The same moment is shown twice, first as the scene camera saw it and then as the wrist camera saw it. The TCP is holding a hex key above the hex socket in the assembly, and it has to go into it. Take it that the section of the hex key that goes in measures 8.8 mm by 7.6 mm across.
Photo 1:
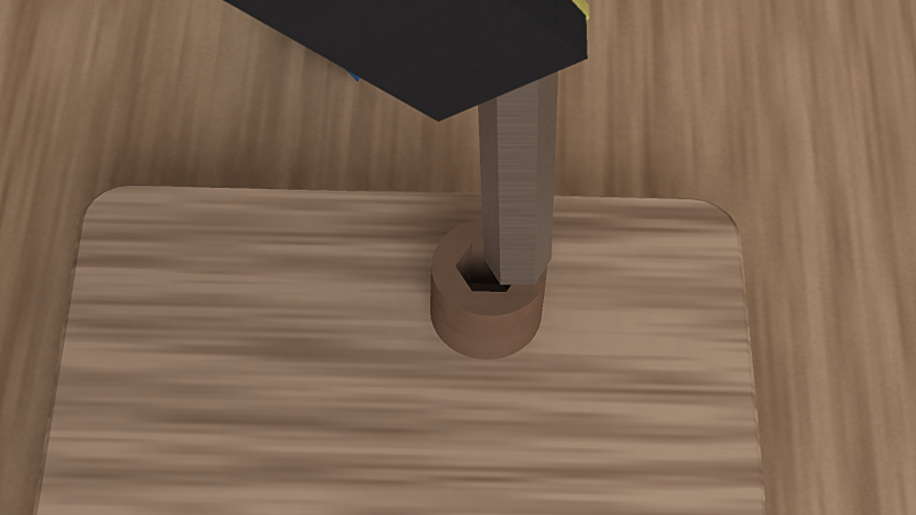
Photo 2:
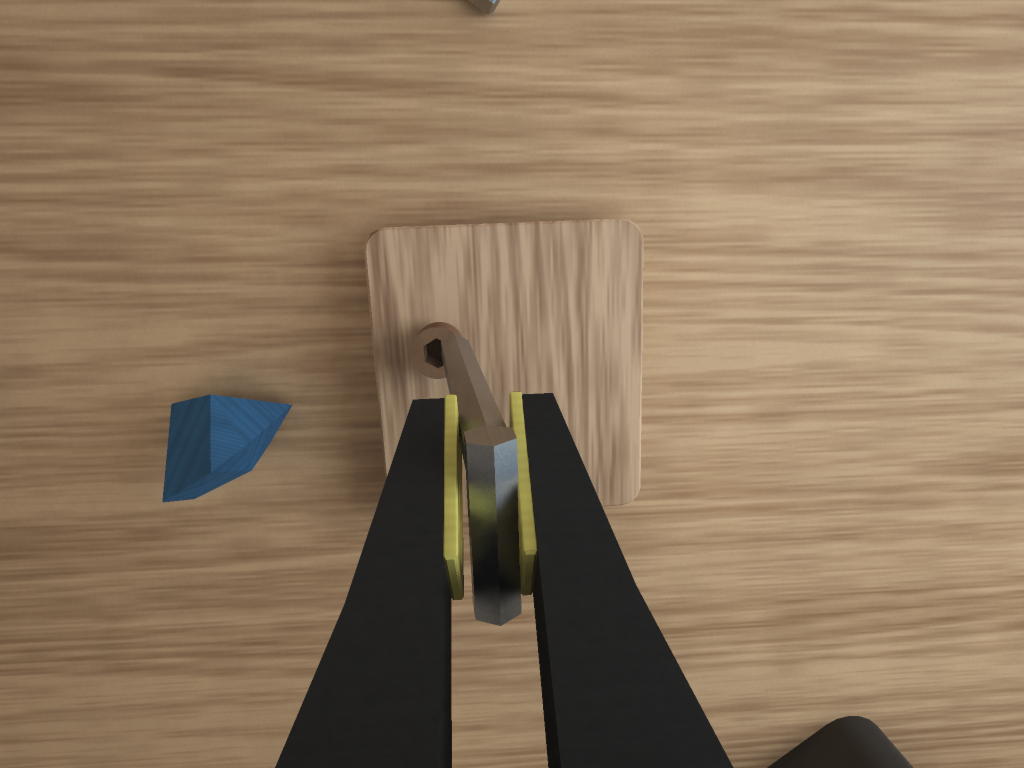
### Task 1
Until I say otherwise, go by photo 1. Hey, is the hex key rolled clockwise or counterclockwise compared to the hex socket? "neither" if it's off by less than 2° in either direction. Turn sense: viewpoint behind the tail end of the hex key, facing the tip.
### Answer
neither
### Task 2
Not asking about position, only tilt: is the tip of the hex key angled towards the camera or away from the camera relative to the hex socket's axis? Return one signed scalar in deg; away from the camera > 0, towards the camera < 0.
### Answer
6.4
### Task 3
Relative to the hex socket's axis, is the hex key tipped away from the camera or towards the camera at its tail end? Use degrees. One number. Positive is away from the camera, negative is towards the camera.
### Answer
-6.4
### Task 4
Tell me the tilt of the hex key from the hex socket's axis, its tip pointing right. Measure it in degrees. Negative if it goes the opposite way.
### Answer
2.7
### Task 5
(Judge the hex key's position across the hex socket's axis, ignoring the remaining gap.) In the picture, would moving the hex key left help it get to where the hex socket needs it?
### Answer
Yes
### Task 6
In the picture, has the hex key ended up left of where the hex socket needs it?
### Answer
No
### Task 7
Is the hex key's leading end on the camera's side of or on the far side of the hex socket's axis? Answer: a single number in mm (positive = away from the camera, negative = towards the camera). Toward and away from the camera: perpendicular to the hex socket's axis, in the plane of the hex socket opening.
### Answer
-5.5
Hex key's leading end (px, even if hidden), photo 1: (517, 260)
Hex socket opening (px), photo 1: (489, 266)
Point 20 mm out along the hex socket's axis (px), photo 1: (495, 180)
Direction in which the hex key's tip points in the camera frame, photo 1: [0.03, 0.46, 0.89]
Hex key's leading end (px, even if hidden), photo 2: (454, 348)
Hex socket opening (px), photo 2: (437, 353)
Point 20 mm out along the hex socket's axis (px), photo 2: (432, 367)
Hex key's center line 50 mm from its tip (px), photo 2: (473, 406)
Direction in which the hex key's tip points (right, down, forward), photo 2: [-0.17, -0.26, 0.95]
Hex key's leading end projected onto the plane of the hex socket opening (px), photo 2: (456, 341)
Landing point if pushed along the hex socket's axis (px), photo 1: (513, 303)
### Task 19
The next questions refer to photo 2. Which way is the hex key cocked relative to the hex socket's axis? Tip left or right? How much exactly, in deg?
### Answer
Left, 6.3°
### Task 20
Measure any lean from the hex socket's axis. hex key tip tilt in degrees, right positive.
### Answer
-6.3
